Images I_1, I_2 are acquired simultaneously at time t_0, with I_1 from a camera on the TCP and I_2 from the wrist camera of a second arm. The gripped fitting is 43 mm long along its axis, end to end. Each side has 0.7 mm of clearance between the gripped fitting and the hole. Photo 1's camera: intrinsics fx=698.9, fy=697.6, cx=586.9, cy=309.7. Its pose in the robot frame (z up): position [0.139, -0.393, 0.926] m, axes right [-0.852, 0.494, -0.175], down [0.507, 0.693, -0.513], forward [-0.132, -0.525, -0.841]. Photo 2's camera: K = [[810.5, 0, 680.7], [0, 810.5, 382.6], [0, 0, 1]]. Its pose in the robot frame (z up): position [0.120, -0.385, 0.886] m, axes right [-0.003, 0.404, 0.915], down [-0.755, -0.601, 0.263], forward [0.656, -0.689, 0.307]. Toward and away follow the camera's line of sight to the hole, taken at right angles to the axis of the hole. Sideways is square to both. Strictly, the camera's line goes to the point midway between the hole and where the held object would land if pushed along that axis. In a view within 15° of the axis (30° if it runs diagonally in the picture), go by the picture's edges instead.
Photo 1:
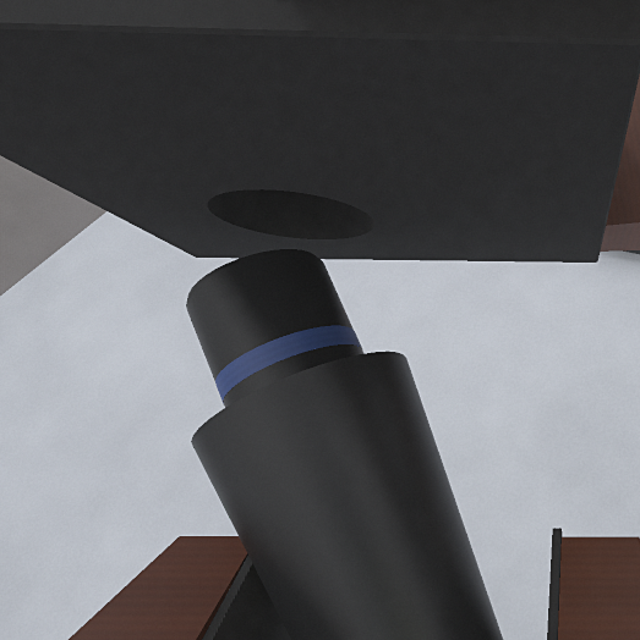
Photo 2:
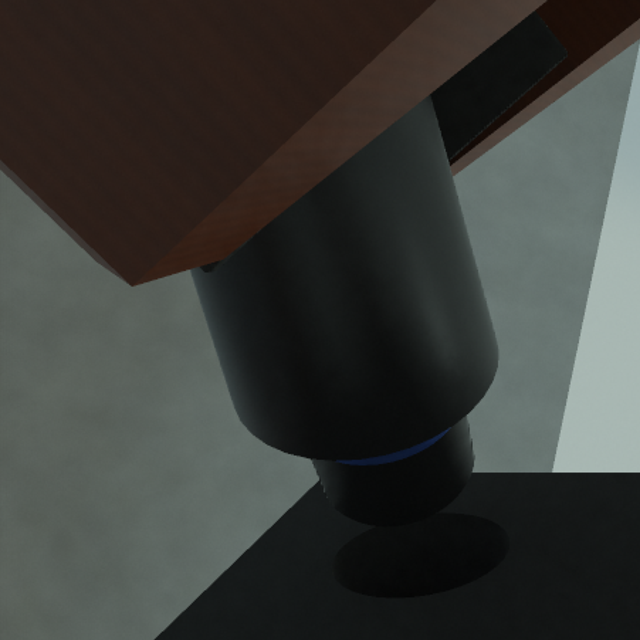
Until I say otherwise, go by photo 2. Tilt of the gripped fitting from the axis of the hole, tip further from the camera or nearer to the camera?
further

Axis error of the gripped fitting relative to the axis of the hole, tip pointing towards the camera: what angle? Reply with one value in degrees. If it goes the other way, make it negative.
-27

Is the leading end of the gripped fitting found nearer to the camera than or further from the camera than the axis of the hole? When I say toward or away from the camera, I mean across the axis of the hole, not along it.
further

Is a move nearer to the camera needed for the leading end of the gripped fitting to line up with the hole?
yes

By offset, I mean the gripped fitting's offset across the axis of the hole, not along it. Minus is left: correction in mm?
0.8 mm

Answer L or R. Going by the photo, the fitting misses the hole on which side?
L

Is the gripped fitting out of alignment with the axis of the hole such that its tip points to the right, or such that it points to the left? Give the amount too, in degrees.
right, 6°

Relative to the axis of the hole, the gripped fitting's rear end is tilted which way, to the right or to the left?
left

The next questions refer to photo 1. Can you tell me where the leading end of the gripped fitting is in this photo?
[256, 282]

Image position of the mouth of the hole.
[294, 217]

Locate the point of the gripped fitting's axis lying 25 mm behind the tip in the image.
[390, 601]

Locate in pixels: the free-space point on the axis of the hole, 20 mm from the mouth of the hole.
[270, 499]

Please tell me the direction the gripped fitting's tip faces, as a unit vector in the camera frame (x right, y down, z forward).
[-0.46, -0.87, 0.20]

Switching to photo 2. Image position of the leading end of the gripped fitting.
[401, 470]

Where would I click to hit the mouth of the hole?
[423, 551]

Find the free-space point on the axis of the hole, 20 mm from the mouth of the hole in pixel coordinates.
[391, 247]

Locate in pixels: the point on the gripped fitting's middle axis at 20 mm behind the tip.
[327, 219]

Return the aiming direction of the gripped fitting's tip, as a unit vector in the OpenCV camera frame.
[-0.05, 0.71, 0.70]

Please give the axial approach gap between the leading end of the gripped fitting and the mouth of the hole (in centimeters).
0.45 cm

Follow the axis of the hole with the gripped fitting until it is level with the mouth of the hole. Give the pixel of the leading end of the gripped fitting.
[408, 529]

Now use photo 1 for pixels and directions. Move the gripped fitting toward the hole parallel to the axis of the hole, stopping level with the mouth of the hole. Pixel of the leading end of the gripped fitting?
[262, 225]

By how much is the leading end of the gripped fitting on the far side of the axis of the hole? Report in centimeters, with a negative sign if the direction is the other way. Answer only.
0.31

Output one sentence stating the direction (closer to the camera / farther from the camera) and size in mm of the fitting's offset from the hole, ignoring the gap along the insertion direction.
The fitting is 3.1 mm farther from the camera.
